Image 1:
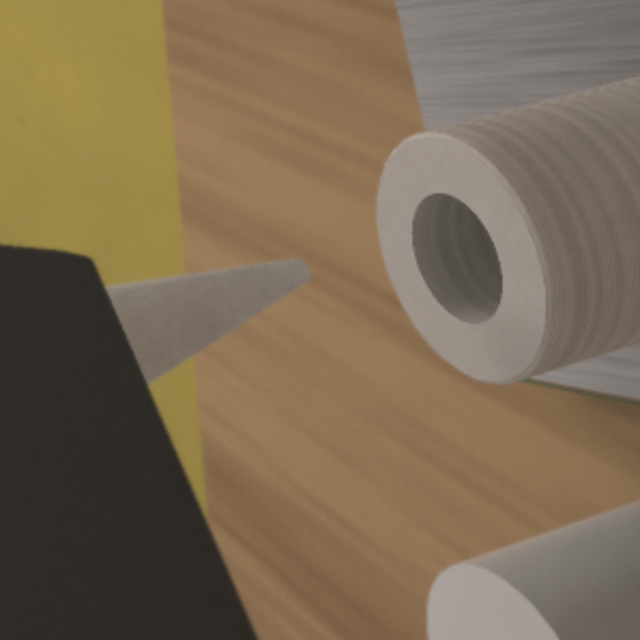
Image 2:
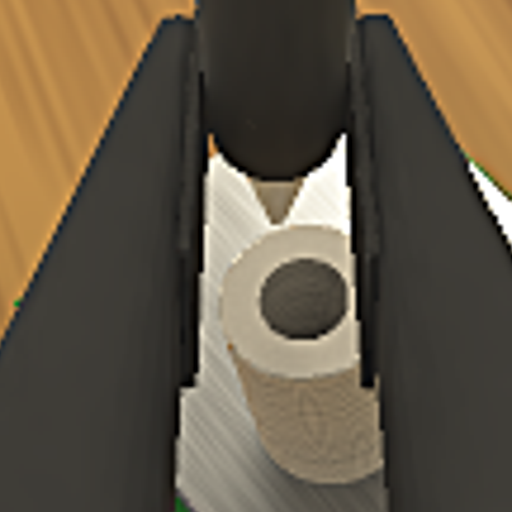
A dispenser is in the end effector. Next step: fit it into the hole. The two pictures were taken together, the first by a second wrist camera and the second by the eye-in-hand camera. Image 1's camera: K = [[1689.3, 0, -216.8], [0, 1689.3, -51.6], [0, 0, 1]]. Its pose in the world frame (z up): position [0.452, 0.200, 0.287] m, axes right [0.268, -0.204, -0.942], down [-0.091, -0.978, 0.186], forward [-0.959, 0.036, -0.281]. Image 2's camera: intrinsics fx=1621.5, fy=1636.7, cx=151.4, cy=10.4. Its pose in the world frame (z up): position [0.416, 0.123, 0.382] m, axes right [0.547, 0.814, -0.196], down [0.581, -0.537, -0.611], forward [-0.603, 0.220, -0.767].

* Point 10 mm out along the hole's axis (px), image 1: x=361, y=285
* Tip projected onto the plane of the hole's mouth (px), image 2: x=290, y=266
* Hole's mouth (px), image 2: x=303, y=299

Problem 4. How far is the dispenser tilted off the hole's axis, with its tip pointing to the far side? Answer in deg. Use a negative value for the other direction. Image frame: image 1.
13

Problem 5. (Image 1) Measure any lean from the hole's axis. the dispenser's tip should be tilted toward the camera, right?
yes

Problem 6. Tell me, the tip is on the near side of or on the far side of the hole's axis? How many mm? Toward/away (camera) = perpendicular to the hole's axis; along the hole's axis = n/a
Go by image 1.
Far side, 4.5 mm

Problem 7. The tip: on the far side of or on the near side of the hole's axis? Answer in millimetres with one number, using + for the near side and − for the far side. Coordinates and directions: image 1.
-4.5
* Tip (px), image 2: x=277, y=217
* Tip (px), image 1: x=300, y=270
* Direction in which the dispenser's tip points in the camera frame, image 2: [0.07, 0.46, 0.89]
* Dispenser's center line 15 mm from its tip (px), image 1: x=177, y=316
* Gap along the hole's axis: 12.6 mm
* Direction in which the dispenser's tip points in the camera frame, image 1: [0.85, -0.17, 0.49]
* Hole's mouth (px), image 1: x=455, y=258

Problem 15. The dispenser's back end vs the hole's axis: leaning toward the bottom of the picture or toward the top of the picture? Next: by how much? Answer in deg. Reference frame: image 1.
Down, 4°

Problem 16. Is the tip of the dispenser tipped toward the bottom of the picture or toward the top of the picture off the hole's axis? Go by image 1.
Up
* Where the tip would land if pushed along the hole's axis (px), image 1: x=417, y=237
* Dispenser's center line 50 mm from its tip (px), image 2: x=275, y=42
